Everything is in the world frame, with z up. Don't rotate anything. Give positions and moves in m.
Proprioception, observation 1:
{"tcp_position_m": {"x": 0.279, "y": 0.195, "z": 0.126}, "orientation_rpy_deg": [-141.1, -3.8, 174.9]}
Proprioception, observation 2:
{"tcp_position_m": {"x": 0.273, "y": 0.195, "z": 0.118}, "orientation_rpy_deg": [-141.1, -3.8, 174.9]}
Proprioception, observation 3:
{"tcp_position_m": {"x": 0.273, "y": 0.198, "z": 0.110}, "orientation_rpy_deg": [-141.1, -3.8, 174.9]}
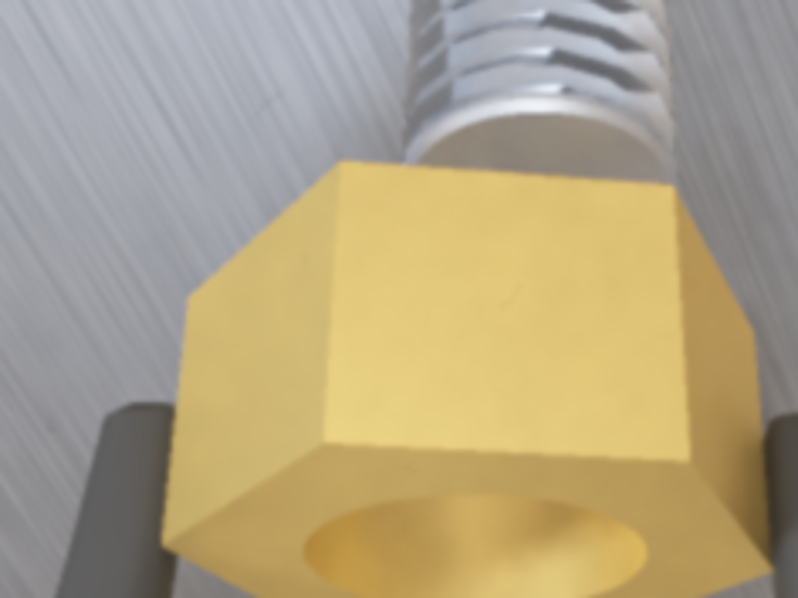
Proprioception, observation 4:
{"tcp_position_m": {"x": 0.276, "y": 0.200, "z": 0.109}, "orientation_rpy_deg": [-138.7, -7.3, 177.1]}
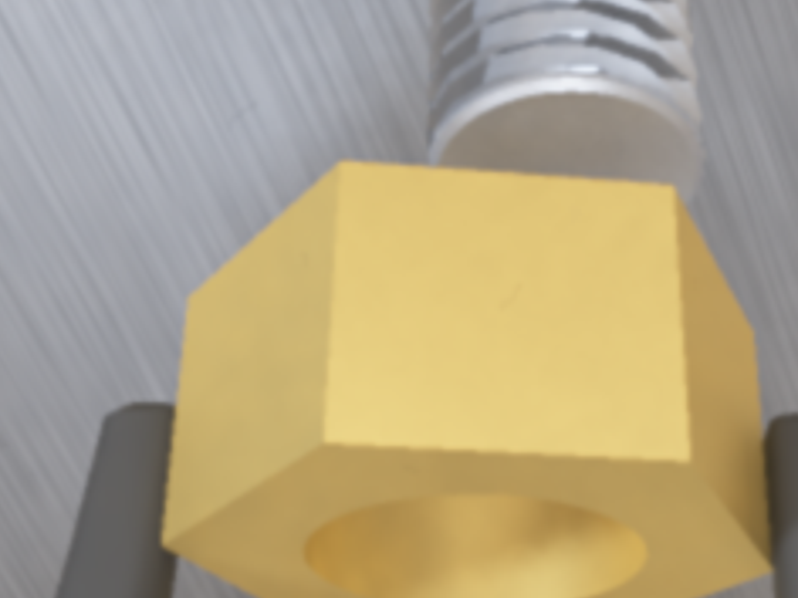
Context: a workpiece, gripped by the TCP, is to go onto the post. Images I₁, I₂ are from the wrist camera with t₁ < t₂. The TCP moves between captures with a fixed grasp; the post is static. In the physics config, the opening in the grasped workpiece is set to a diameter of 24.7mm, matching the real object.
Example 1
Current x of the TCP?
0.276
